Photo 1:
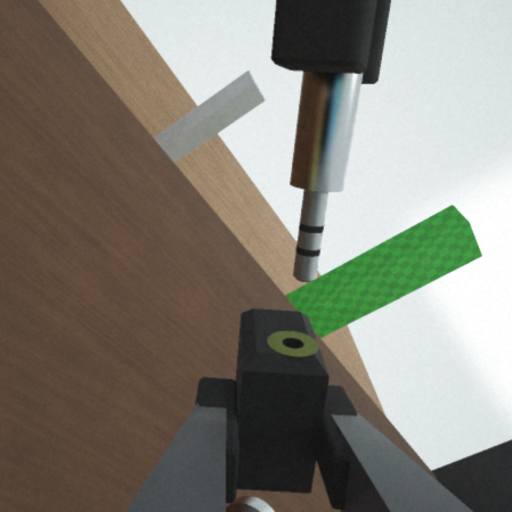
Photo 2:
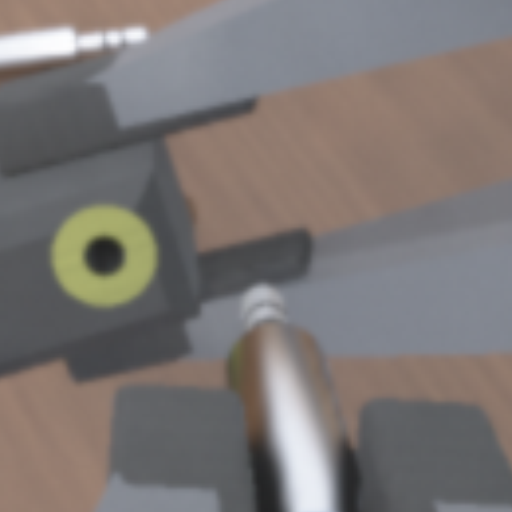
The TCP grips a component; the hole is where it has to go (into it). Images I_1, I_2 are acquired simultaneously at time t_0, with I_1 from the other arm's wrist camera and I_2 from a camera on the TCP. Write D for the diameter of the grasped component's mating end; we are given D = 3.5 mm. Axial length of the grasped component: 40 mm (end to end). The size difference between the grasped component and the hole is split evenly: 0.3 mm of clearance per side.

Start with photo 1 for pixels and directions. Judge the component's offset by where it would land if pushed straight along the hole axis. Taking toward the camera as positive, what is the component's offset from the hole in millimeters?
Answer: 14 mm

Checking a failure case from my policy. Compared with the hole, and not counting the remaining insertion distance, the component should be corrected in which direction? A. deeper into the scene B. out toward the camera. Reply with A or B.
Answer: A

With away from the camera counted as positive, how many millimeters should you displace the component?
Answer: 14 mm
